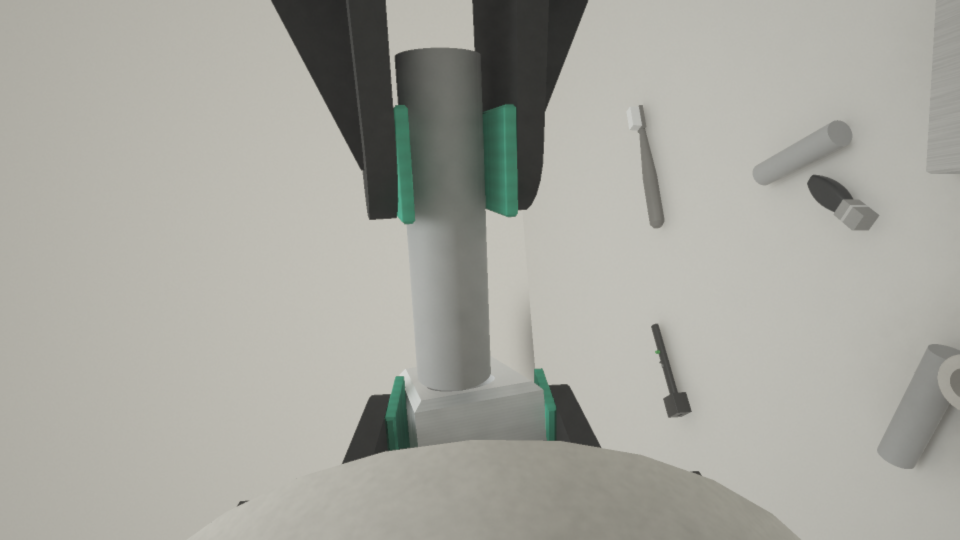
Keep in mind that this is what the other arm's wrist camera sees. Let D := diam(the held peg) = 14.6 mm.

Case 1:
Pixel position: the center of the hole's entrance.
(460, 381)

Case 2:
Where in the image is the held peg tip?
(454, 373)

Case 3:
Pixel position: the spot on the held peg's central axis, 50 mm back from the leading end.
(440, 108)

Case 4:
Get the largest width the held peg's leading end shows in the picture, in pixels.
73 px

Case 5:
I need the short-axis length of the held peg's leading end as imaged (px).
32 px

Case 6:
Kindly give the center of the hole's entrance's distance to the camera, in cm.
10.8 cm

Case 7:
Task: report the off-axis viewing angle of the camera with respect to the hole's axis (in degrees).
76 degrees

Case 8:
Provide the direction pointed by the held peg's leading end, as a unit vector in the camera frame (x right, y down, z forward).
[0.03, 0.97, 0.24]

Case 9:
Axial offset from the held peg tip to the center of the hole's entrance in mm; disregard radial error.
4 mm

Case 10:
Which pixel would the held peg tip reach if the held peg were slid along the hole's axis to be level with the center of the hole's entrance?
(456, 393)

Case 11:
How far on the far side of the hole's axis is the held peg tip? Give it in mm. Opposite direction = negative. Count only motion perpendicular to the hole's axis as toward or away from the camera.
-9

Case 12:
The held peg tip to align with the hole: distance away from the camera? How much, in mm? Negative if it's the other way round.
9

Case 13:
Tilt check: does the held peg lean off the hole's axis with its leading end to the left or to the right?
left

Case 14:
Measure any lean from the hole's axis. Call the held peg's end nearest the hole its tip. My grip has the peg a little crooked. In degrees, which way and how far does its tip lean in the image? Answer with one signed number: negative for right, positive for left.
3°

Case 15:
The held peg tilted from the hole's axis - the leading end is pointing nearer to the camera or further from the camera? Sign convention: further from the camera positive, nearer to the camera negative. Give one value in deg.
13

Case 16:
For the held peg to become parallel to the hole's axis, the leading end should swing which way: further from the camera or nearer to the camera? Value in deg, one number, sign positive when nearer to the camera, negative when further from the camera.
13
